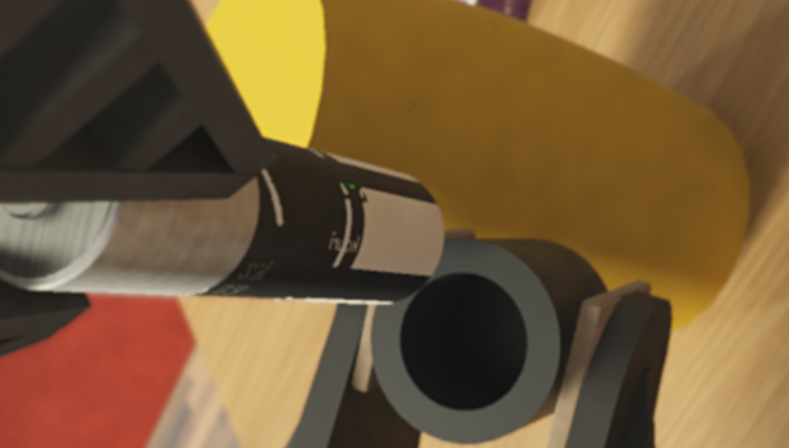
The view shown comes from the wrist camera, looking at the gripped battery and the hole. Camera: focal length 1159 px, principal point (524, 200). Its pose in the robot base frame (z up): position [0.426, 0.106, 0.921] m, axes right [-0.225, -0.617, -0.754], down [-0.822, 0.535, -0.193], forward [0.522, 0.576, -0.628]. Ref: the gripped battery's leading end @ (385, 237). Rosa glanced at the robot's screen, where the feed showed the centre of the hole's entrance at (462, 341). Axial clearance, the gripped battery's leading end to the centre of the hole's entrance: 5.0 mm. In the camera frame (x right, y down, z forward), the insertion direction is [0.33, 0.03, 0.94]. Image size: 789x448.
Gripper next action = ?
Tilt the gripped battery's back end 4° down in the image, pivoting on its tip. Shift the gripped battery 12 mm down in the image and 6 mm towards the camera. Then push it straight in.
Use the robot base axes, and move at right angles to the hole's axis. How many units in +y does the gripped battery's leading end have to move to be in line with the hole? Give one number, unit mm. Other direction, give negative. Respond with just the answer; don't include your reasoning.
0
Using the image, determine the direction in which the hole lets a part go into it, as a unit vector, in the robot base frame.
[0.39, 0.35, -0.85]
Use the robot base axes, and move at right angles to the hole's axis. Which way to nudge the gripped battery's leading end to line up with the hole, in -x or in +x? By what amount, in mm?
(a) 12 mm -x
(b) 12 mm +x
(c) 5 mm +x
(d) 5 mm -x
a
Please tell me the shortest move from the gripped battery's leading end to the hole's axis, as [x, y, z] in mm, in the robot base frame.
[-12.2, 0.5, -5.4]
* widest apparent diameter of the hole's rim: 139 px
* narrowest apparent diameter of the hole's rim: 127 px
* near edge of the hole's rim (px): (527, 336)
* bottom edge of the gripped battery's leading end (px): (389, 303)
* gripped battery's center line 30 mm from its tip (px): (216, 211)
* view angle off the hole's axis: 23°
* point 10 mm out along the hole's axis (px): (424, 349)
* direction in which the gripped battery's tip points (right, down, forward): [0.36, 0.10, 0.93]
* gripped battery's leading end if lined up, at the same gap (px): (444, 345)
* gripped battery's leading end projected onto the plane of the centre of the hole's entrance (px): (405, 237)
